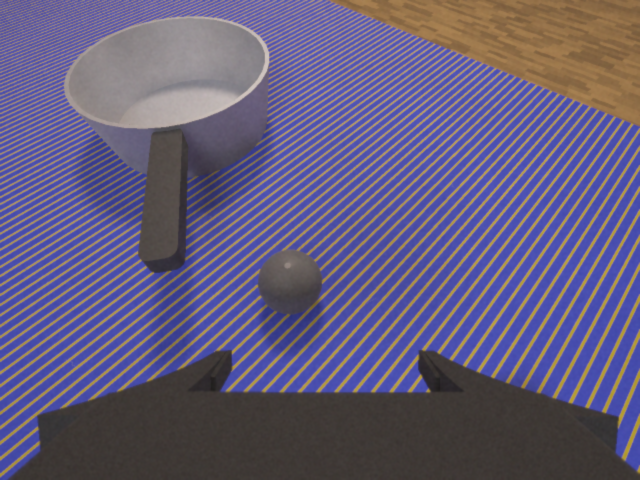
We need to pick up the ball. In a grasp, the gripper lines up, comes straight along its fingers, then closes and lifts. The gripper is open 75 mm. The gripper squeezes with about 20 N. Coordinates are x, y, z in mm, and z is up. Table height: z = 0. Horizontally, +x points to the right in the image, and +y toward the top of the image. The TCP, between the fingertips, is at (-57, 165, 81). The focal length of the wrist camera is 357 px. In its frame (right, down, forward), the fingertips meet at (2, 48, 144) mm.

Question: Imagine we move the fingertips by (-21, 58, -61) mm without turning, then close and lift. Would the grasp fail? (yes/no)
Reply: no

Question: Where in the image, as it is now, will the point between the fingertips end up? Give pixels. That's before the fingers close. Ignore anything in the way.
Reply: (290, 293)

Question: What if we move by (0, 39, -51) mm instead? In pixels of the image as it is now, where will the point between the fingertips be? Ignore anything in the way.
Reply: (324, 316)

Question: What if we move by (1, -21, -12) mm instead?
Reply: (328, 422)

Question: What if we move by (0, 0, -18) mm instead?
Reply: (324, 371)

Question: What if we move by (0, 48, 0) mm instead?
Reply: (324, 257)
